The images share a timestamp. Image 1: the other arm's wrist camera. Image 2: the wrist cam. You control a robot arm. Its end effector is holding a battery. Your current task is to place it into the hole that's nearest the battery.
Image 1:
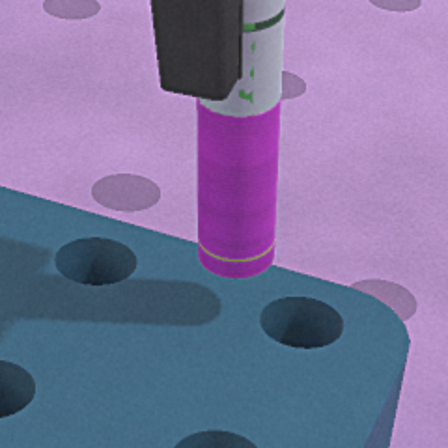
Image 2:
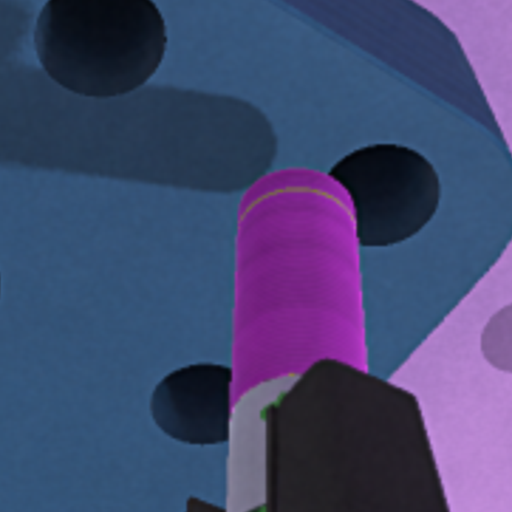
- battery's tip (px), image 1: (236, 255)
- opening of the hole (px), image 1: (301, 321)
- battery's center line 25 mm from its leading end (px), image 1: (238, 99)
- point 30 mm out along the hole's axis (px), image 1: (326, 134)
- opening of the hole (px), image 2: (380, 196)
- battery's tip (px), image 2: (296, 213)
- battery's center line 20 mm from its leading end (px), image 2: (299, 368)
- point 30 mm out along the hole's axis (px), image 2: (434, 399)
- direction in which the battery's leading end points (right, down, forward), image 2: [0.00, -0.64, 0.77]
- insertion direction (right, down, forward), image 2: [-0.08, -0.58, 0.81]
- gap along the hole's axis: 9 mm
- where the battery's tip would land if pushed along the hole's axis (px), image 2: (287, 161)
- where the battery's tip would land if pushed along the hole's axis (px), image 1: (231, 308)
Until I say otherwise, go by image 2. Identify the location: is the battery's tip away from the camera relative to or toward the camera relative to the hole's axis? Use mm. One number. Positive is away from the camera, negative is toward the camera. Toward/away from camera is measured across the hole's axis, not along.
-6
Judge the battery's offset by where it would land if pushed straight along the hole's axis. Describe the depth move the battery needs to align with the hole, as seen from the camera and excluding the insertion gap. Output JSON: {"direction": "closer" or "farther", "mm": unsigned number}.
{"direction": "farther", "mm": 6}
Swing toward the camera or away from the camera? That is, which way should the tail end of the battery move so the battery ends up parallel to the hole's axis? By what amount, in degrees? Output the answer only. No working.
toward, 3 degrees
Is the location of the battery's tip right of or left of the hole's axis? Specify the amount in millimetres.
left, 8 mm
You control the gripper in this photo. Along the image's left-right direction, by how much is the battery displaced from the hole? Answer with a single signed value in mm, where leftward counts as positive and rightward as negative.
+8 mm
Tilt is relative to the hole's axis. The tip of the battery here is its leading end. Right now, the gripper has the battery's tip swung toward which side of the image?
Right
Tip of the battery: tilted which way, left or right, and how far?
5° to the right
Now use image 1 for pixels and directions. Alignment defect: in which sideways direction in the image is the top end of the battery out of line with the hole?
Left
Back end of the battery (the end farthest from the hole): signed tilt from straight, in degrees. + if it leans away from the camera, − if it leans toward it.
-5°
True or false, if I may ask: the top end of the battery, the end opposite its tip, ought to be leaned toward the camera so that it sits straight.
False
